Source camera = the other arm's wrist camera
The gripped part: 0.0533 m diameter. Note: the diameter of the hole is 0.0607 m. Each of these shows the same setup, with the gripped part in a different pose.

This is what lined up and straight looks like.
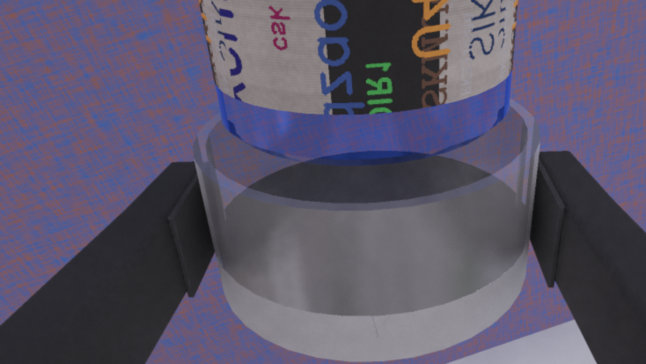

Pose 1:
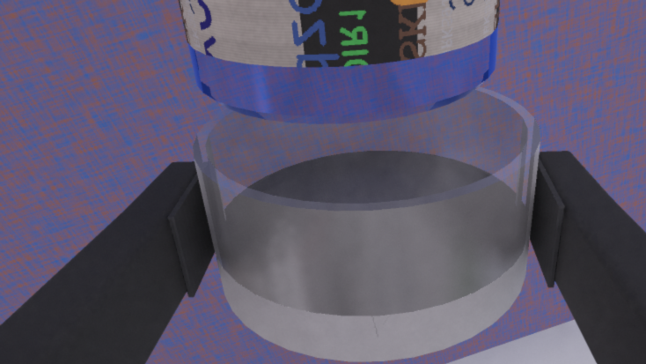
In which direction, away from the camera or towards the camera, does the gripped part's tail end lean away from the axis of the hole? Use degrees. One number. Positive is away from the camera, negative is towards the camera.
0

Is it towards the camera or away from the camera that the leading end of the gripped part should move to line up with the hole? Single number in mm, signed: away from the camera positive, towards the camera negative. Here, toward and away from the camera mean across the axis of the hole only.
+0.1

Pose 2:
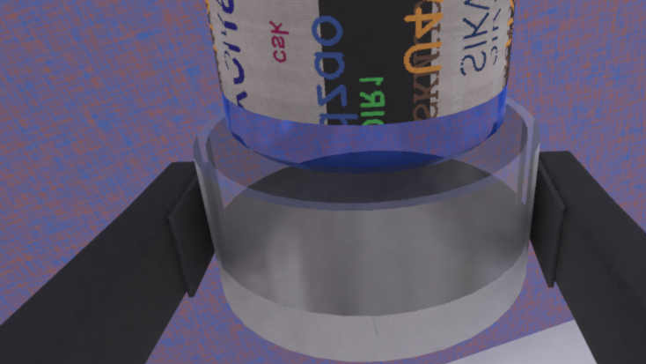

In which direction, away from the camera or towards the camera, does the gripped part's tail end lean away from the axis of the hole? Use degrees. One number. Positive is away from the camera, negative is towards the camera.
0

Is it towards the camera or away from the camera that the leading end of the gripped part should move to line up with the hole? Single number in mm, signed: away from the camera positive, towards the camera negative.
-3.0

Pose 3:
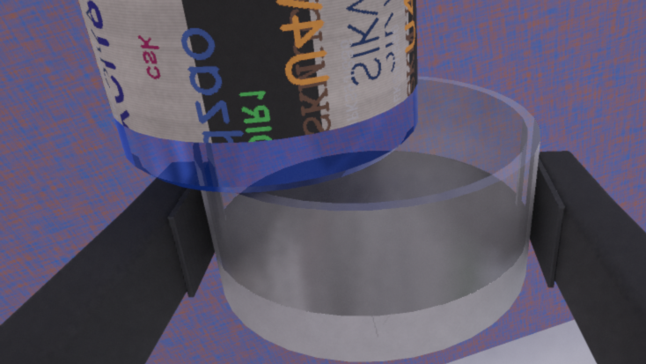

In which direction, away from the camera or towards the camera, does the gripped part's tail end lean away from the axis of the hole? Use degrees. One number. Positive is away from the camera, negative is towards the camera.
0

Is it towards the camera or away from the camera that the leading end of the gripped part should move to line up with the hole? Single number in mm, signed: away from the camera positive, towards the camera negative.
+0.7

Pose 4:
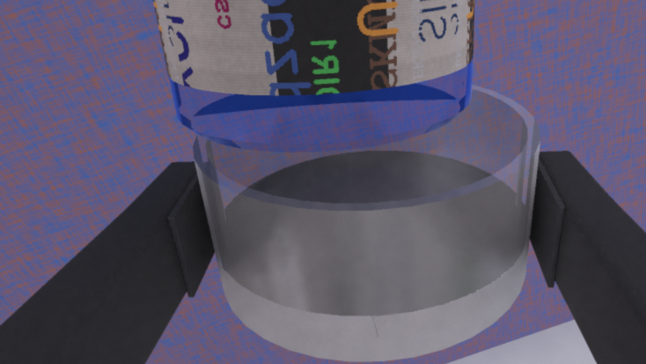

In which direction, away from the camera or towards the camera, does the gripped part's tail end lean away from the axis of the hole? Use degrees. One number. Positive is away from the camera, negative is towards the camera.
+5

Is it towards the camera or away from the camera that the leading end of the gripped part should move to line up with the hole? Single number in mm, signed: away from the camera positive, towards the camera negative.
+0.9
